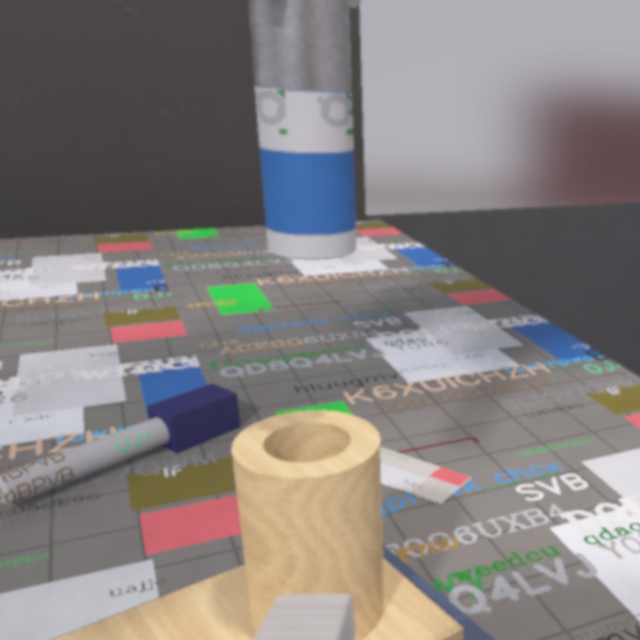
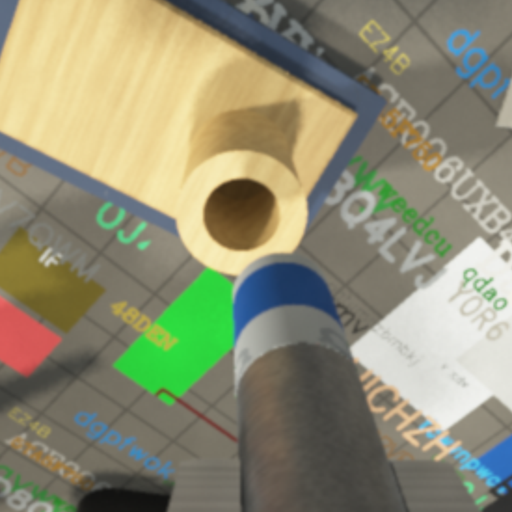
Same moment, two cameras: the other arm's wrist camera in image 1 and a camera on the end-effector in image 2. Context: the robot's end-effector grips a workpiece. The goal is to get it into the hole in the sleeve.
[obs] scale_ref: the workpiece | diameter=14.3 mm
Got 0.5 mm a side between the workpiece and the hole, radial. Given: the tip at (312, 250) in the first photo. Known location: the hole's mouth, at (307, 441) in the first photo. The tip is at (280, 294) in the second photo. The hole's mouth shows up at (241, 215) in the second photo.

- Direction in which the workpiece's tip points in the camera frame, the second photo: [-0.02, -0.47, 0.88]

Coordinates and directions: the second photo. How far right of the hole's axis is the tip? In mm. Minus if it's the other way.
5.2

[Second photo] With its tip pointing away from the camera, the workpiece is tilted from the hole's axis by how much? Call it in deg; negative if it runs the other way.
0
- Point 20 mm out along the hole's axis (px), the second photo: (243, 257)
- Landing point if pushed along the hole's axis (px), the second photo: (268, 215)
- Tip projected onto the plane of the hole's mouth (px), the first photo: (323, 429)
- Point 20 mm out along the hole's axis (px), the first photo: (300, 336)
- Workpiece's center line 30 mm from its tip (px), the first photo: (301, 52)
